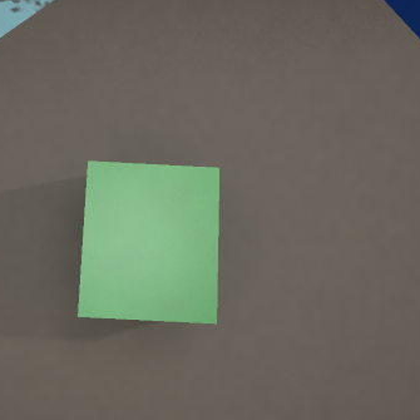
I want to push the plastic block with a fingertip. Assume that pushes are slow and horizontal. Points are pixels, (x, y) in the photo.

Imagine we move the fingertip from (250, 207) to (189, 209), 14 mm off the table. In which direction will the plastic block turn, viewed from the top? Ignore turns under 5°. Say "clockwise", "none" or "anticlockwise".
anticlockwise

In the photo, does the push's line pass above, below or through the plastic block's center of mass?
Above it

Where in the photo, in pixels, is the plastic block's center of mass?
(147, 240)
